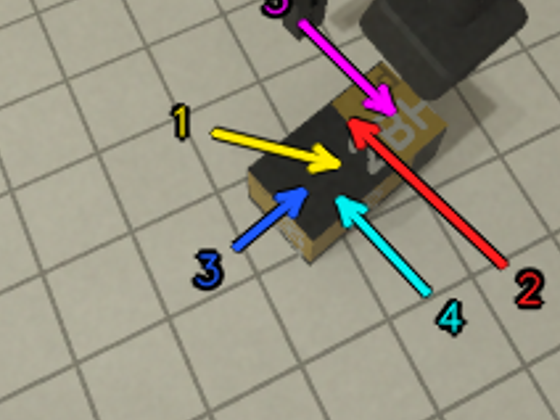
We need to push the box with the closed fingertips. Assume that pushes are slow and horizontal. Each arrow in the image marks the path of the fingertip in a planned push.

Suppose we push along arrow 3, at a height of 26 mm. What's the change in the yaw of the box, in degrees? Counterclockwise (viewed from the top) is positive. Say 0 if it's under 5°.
0
